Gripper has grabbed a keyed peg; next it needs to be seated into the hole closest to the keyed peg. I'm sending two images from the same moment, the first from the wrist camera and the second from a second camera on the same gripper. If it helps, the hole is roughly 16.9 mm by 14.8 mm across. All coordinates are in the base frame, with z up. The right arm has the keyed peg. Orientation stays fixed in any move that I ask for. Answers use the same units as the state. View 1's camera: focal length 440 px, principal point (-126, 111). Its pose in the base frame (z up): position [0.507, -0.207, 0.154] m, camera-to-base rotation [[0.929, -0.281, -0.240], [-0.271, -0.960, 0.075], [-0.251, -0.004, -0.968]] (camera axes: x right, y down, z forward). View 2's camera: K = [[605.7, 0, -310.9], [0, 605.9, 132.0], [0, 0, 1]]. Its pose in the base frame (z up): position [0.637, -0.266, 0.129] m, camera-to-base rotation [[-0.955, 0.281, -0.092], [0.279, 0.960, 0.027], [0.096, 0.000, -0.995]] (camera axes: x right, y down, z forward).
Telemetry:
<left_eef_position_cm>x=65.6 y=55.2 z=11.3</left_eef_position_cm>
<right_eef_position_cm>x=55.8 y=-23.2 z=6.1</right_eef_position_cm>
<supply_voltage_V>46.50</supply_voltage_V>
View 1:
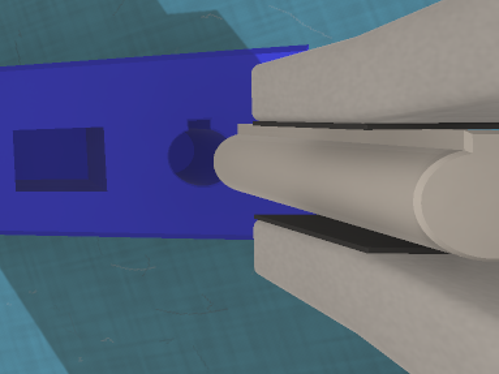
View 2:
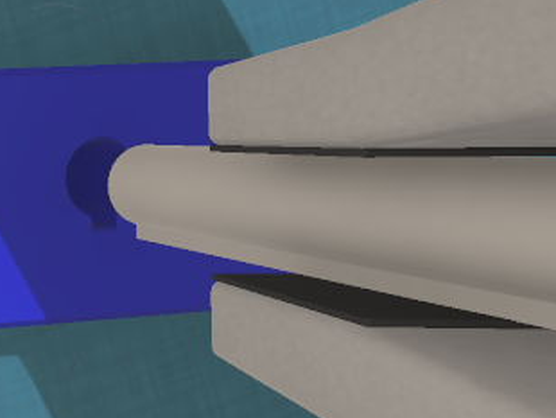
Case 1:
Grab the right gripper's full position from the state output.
x=55.8 y=-23.2 z=6.1
